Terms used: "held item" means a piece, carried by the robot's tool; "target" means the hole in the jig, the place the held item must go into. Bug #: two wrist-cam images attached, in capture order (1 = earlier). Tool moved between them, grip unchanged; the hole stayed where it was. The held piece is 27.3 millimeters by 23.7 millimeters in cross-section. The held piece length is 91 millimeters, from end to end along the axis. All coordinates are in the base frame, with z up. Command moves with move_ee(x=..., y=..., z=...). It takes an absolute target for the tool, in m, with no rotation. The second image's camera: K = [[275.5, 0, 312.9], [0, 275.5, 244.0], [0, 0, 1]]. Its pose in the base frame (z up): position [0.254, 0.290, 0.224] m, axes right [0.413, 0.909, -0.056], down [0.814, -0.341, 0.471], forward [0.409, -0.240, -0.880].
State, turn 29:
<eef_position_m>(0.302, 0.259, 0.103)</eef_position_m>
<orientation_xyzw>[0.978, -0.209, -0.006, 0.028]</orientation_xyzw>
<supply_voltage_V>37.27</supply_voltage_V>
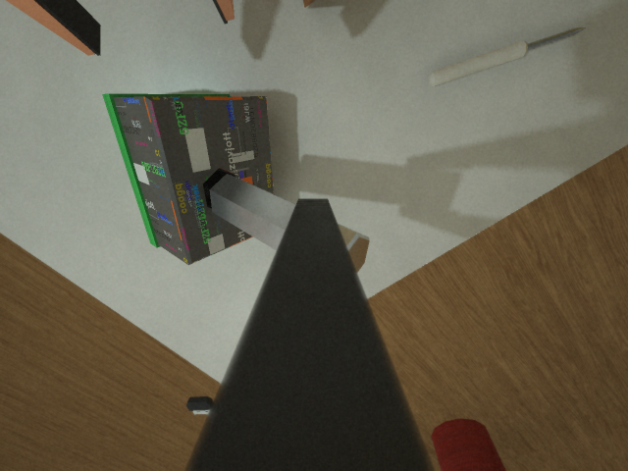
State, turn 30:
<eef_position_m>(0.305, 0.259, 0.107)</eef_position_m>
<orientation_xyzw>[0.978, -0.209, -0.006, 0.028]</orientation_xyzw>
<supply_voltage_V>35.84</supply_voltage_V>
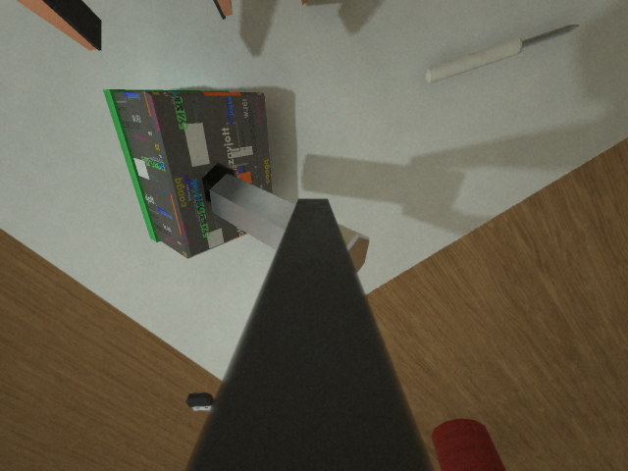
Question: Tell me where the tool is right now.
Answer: (0.305, 0.259, 0.107)

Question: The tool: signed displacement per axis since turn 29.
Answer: (0.003, 0.000, 0.004)
